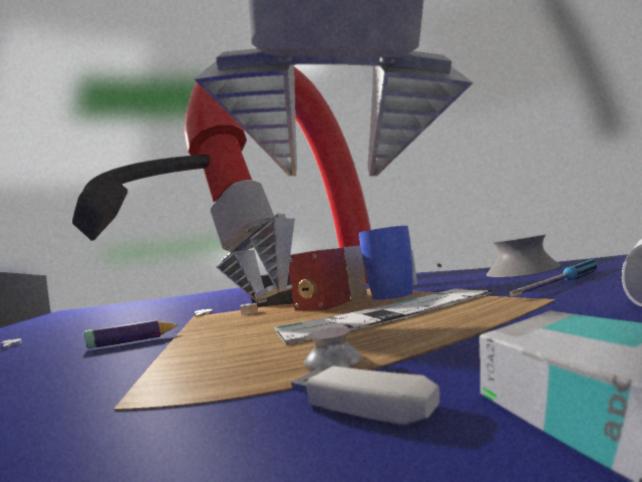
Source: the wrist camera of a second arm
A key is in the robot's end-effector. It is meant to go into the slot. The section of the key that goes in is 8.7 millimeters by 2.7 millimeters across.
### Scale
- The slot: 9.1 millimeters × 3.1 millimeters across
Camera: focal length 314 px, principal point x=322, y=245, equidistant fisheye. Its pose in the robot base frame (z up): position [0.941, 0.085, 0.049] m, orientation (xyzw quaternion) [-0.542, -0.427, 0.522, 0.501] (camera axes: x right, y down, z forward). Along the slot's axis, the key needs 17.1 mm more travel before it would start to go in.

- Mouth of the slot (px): x=305, y=289

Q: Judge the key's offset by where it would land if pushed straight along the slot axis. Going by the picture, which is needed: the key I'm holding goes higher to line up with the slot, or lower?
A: lower

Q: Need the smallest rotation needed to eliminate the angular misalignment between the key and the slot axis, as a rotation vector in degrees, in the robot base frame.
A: [0, 0, 0]
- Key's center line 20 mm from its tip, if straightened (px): x=277, y=289
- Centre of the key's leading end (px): x=292, y=286
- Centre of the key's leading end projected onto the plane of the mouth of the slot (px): x=303, y=284

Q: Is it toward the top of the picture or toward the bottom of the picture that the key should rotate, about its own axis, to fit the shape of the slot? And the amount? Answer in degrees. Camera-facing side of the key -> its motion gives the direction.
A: Can't tell exactly from this view: probably between 10° up and 25° down. I'd look again from closer, or from another side.

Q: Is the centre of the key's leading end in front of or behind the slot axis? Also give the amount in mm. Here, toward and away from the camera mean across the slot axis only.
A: 0.9 mm behind
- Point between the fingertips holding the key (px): x=272, y=296

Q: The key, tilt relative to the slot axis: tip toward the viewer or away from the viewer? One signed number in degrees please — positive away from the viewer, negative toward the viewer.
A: 0
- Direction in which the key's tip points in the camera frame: [0.58, -0.04, 0.81]
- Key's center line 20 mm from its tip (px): x=277, y=289

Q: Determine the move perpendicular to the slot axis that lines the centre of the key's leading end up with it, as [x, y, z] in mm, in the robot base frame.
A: [1.0, 1.2, -5.2]
